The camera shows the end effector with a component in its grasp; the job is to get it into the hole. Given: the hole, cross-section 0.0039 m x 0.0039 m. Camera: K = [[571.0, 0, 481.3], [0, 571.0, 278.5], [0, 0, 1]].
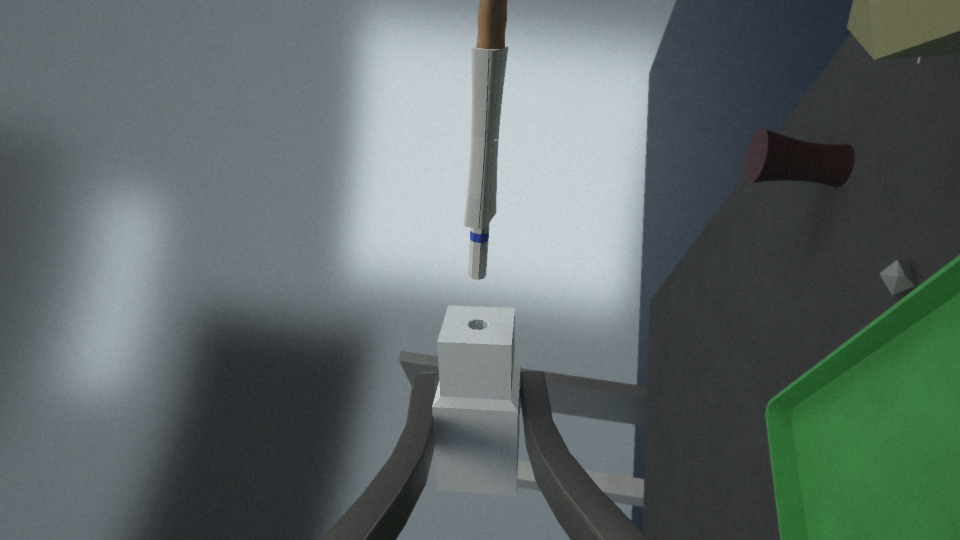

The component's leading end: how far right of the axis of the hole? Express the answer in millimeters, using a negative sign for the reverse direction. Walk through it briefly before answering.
Leading end at (477, 276), hole at (478, 324)
Gap along the axis ≈ 9.8 mm
Pushed straight in, it lands at (477, 318)
Its miss has a component of 0.0 px left
Scale that way ≈ 4.85 px/mm
Offset = 0.0 / 4.85 = 0.0 mm
Answer: 0.0
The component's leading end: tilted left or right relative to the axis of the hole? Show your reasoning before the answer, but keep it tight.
Leading end at (477, 276)
30 mm back along its center line: (486, 124)
If it were straight, that would be at (474, 123)
The difference has a component of 11.7 px right
At about 5.67 px/mm, that's 11.7 / 5.67 = 2.1 mm
Its back end leans asin(2.1 / 30) = 4° that way, so its leading end points left
Answer: left
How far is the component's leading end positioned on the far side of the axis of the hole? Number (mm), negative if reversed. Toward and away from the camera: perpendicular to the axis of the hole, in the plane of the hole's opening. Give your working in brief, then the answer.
Leading end at (477, 276), hole at (478, 324)
Gap along the axis ≈ 9.8 mm
Pushed straight in, it lands at (477, 318)
Its miss has a component of 6.0 px farther from the camera
Scale that way ≈ 2.51 px/mm
Offset = 6.0 / 2.51 = 2.4 mm
Answer: 2.4
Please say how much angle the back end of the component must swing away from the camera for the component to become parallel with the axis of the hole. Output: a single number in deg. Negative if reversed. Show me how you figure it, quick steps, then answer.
If it were straight, the component would be seen about 63° from end-on
It's seen about 63° from end-on
Its back end leans 63 - 63 = 0°
Answer: 0
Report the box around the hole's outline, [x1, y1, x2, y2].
[468, 319, 487, 329]
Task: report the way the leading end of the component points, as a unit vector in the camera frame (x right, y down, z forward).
[-0.06, 0.89, 0.45]
